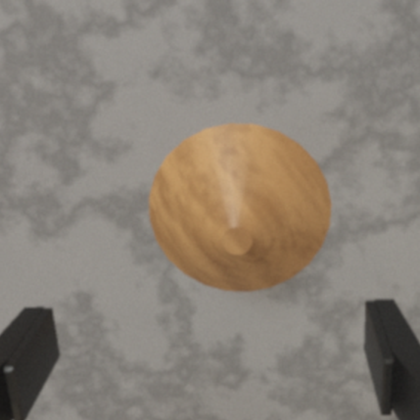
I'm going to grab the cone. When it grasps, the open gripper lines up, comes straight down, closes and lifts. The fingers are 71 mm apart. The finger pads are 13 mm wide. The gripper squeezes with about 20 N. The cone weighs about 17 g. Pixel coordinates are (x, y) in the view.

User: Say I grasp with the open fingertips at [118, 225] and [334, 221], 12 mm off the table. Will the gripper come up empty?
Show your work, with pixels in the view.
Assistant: Way in: clear.
The fingers overlap it by 11 mm from their tips.
They meet a corner or a slope.
That's too steep for friction to hold.
Answer: Yes.
